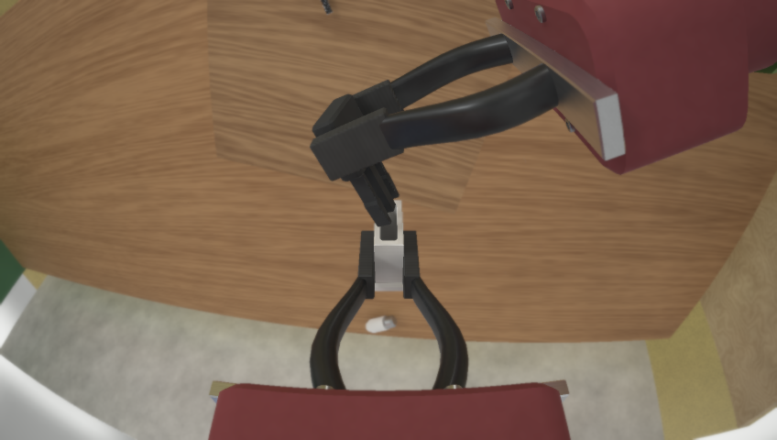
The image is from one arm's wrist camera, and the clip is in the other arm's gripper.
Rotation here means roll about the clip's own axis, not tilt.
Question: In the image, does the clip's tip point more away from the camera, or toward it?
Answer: Away
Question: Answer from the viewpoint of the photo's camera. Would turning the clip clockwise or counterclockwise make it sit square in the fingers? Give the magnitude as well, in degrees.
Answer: Counterclockwise, 11°
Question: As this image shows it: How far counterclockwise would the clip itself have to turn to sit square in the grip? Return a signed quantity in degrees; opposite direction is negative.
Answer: 11
